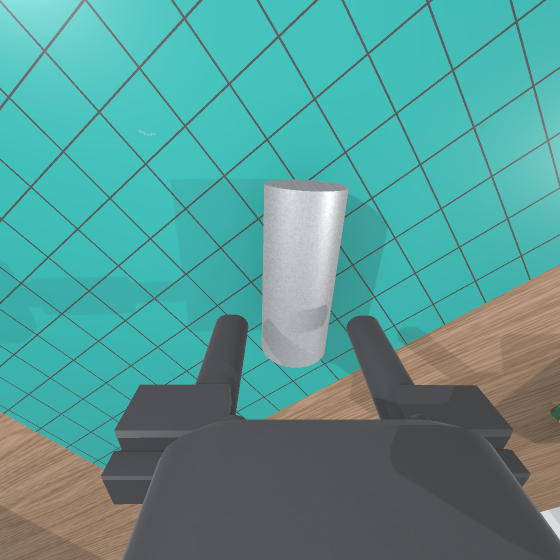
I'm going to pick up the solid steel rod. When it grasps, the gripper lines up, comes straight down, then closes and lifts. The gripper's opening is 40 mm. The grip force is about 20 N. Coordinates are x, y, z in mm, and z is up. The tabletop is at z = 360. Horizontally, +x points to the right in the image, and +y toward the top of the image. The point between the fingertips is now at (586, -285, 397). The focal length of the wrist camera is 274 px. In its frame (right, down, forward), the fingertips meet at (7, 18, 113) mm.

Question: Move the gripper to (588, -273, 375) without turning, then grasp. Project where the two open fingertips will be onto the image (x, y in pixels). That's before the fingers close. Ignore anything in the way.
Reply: (254, 274) and (340, 275)

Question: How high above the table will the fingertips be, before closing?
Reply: 15 mm

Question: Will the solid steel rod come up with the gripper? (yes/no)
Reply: yes

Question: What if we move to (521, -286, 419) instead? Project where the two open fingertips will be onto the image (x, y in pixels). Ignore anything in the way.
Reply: (50, 366) and (170, 367)

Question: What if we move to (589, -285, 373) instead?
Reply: (257, 295) and (338, 296)

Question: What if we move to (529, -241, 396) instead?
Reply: (75, 217) and (193, 219)

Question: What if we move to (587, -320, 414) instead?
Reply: (250, 417) and (346, 417)
